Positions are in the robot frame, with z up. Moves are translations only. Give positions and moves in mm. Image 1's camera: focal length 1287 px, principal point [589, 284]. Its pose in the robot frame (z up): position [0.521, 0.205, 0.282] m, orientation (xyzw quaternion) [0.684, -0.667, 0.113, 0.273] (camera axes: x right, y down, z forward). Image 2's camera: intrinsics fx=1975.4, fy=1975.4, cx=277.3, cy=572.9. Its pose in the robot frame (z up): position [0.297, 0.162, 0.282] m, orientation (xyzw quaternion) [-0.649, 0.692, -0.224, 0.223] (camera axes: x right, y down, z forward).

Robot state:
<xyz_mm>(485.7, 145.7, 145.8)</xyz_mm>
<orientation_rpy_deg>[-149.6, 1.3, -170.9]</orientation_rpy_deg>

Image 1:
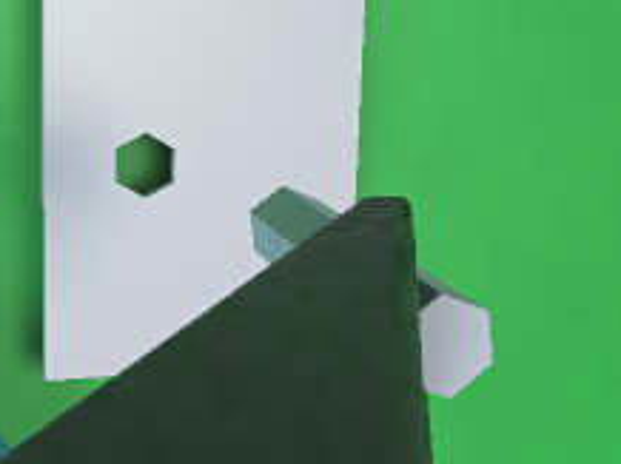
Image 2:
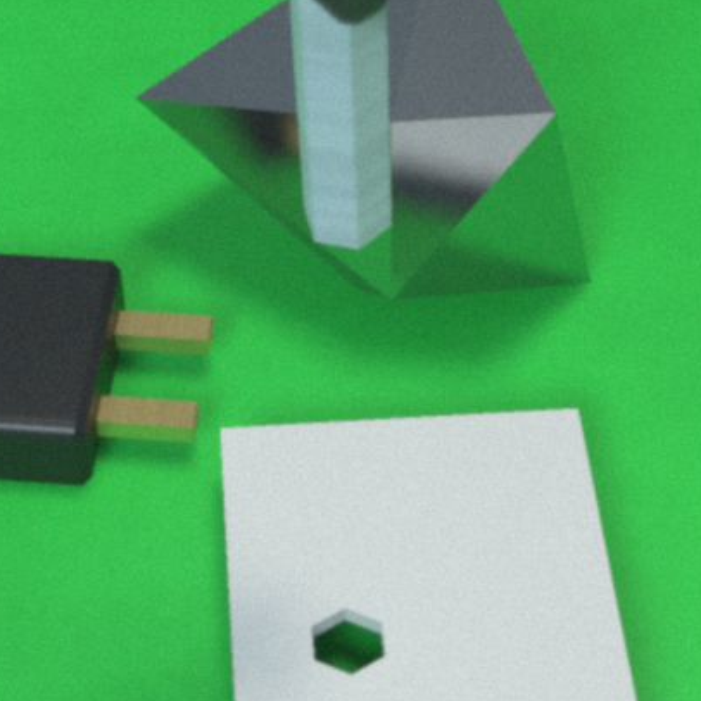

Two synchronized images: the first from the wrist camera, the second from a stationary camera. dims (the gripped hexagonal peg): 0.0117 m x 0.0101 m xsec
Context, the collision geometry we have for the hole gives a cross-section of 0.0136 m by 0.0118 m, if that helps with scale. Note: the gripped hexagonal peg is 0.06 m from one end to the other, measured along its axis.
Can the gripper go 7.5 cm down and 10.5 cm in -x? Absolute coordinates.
(380.7, 145.7, 70.8)
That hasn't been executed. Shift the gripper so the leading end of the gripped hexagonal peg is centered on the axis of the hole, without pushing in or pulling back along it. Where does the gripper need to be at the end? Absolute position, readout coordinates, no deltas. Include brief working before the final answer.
Now at (485.7, 145.7, 145.8)
Move by (-4.5, -0.7, 0.0)
x: 485.7 - 4.5 = 481.2
y: 145.7 - 0.7 = 145.0
z: 145.8 + 0.0 = 145.8
Final answer: (481.2, 145.0, 145.8)
